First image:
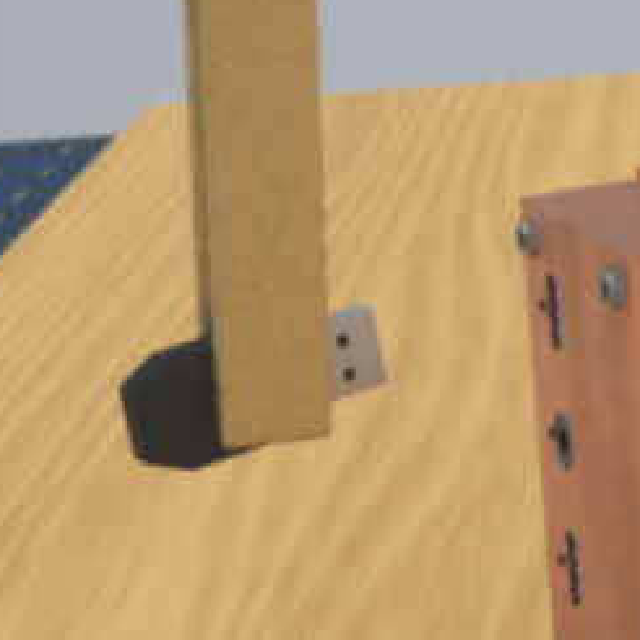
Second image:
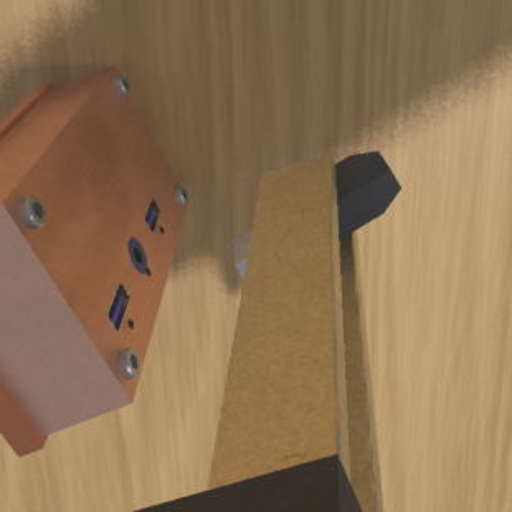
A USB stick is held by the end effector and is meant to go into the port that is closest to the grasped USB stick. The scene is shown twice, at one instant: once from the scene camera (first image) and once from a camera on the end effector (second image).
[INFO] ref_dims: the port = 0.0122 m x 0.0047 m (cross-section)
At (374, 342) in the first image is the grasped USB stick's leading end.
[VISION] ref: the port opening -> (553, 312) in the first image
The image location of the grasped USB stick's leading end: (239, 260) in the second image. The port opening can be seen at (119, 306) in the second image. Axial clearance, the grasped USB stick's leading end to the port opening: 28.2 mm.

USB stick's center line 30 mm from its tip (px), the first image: (185, 407)
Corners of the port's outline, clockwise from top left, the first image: (546, 270), (555, 276), (561, 354), (551, 347)
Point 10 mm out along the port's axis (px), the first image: (491, 323)
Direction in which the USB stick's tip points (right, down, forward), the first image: [0.82, -0.24, 0.52]
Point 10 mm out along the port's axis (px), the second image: (161, 290)
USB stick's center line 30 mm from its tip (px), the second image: (357, 188)
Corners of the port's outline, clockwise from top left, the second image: (120, 281), (129, 298), (117, 332), (107, 315)
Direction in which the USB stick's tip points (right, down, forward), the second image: [-0.86, 0.51, -0.04]
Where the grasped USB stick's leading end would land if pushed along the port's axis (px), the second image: (118, 306)
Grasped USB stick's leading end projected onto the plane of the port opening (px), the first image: (554, 312)

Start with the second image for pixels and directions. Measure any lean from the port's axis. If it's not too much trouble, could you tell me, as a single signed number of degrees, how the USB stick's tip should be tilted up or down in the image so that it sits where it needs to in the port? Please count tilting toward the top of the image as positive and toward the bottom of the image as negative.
+10°

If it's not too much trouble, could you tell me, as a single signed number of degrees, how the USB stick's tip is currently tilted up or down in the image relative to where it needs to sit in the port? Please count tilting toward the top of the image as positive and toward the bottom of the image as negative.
-10°

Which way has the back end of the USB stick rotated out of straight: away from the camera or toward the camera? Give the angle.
Away from the camera, 2°

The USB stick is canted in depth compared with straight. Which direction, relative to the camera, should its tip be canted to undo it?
Away from the camera
